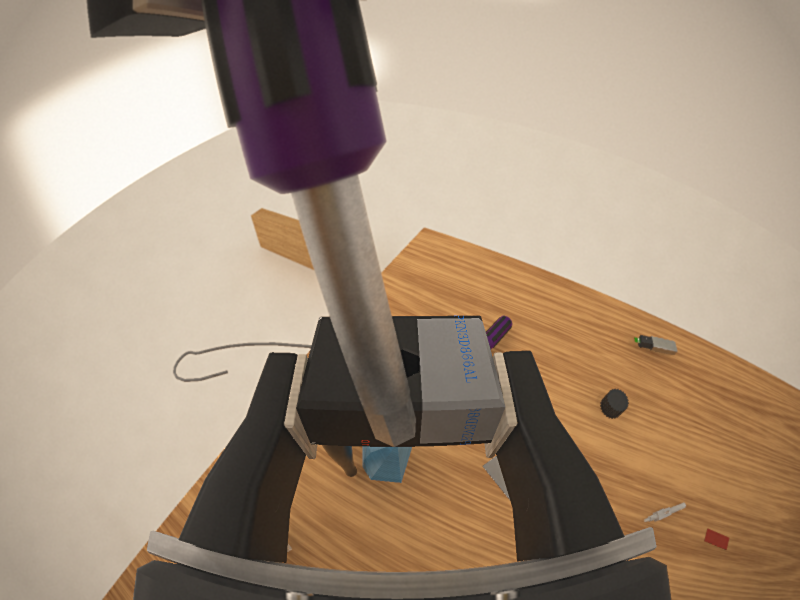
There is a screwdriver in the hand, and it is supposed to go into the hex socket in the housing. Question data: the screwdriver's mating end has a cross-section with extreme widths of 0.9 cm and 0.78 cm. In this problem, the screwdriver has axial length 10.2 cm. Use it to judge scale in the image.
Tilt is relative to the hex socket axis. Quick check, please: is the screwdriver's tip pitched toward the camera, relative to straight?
Yes
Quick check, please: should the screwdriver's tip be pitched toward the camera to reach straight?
No
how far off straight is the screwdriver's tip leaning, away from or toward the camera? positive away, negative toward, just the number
-8°
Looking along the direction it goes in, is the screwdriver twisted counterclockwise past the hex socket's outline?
No.
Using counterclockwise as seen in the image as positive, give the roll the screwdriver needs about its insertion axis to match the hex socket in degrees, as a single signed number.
4
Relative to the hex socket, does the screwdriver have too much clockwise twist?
Yes.
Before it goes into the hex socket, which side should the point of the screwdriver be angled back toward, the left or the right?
It should be angled back toward the left.
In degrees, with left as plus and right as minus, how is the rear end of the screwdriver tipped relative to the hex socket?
+11°
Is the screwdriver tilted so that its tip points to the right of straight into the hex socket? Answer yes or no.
yes
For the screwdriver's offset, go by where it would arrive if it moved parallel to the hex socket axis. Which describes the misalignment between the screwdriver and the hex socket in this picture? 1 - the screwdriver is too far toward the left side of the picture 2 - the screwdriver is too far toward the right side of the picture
1
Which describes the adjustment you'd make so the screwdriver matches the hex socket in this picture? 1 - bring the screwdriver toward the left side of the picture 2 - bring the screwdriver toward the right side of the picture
2
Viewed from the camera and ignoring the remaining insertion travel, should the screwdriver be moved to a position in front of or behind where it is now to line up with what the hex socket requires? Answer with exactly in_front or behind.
behind
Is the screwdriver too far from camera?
No
